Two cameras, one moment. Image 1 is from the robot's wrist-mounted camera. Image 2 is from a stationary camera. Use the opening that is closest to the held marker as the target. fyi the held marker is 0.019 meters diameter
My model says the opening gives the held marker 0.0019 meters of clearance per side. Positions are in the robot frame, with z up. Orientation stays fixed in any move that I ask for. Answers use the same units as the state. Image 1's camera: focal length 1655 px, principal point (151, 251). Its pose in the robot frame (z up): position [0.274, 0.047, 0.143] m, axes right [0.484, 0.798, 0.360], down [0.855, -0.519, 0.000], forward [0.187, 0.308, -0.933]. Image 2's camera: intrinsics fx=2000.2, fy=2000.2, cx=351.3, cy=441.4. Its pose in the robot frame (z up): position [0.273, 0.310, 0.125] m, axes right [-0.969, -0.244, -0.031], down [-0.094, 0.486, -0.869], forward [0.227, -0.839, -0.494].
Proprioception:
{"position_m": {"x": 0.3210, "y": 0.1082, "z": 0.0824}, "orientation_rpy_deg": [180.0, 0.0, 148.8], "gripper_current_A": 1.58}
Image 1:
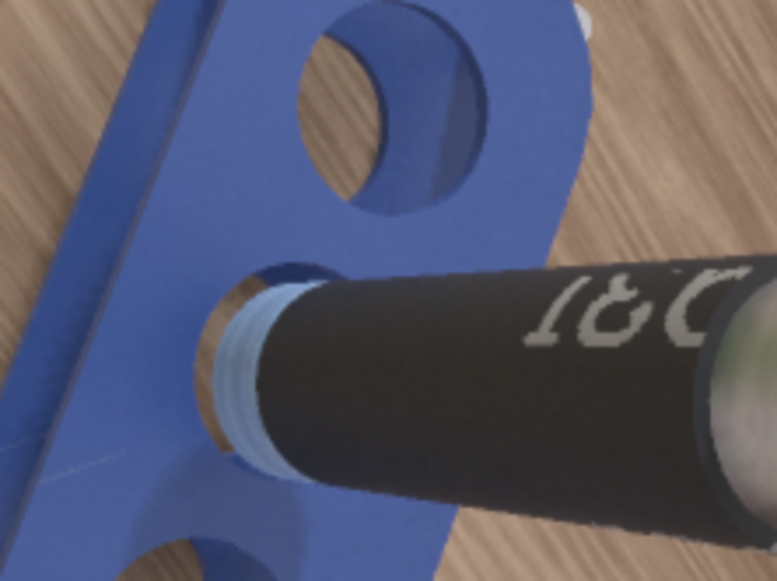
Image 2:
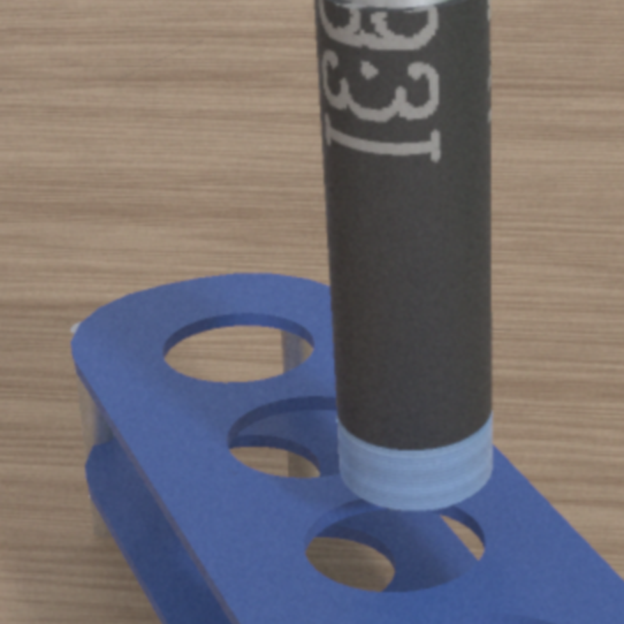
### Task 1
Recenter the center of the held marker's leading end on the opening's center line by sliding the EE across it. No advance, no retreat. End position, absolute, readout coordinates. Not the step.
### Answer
{"x": 0.3231, "y": 0.1119, "z": 0.0824}

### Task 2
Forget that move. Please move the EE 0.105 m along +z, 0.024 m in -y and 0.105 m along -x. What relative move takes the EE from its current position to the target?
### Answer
{"x": -0.1050, "y": -0.0240, "z": 0.1050}
